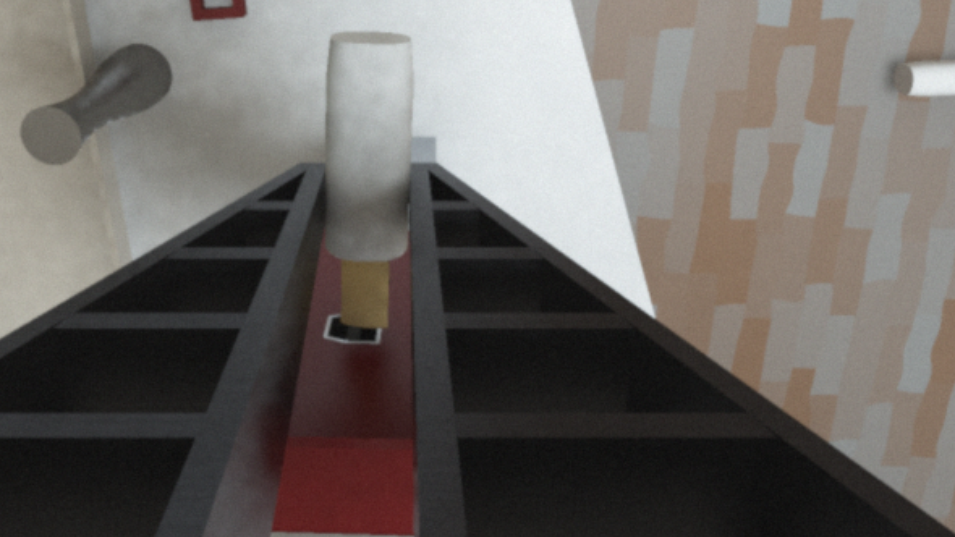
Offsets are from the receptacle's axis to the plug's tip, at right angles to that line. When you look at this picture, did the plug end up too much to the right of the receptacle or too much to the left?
right
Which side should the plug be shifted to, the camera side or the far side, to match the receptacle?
The far side, 3 mm.
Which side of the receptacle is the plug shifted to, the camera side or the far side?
The camera side, 3 mm.
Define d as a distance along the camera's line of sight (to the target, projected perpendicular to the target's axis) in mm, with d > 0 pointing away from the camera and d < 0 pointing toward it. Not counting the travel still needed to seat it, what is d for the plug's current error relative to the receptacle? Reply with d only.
-3
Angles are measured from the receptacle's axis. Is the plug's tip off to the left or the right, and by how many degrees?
The left, 2°
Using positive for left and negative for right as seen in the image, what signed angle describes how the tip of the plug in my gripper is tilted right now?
2°
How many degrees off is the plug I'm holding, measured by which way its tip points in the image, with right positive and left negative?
-2°
